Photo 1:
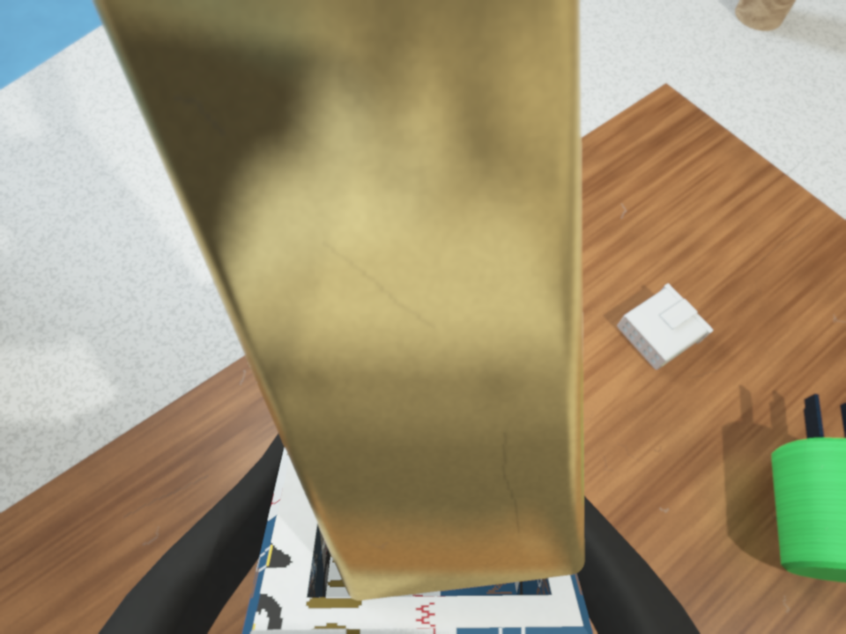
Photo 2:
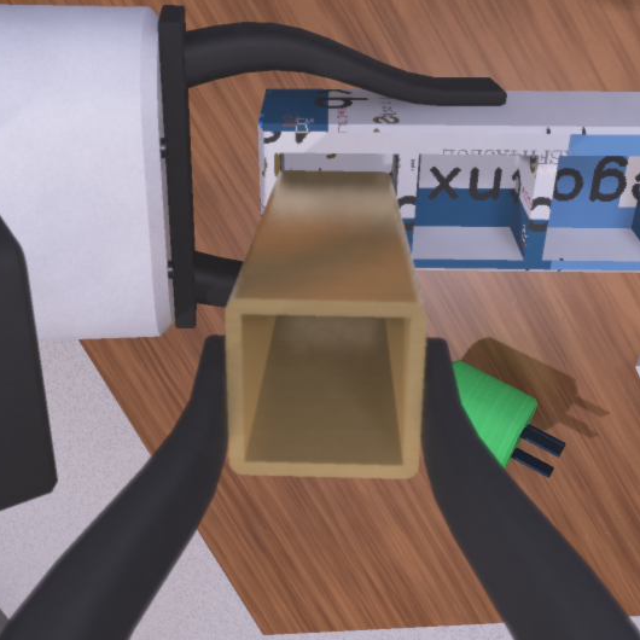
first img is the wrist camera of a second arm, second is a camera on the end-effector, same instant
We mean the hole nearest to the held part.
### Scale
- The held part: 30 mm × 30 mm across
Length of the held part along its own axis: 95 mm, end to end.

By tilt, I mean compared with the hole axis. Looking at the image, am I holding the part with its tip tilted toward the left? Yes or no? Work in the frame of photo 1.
No

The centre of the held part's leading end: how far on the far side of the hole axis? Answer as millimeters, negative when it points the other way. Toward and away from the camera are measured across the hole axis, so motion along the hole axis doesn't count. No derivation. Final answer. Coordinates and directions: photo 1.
-0.8

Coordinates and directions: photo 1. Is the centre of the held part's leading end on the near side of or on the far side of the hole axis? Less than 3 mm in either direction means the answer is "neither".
neither

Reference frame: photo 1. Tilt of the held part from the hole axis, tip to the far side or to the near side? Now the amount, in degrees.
2.4 degrees to the far side

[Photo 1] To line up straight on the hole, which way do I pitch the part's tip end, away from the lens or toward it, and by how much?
Toward the lens, 2.4°

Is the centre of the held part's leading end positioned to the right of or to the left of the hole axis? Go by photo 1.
Right

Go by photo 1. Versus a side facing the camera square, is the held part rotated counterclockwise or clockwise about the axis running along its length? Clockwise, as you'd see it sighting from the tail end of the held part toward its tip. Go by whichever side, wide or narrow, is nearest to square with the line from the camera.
Clockwise
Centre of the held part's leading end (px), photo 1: (455,488)
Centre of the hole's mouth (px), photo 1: (426,497)
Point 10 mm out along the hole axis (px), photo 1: (429,449)
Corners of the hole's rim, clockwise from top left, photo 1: (331,423), (513,424), (552,595), (306,597)
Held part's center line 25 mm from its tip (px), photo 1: (428,353)
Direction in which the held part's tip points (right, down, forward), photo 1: [0.16, 0.81, 0.57]
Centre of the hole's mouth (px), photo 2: (338,207)
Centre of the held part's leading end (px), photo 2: (333,226)
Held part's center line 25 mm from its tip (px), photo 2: (331,254)
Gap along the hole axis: 3.3 mm
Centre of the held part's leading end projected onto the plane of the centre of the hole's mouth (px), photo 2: (333,220)
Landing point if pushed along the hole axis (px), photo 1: (454,504)

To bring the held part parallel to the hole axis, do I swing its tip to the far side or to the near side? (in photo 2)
Near side

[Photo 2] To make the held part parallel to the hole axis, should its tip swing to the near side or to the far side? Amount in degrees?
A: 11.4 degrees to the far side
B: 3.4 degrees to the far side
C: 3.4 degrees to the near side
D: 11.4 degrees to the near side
D
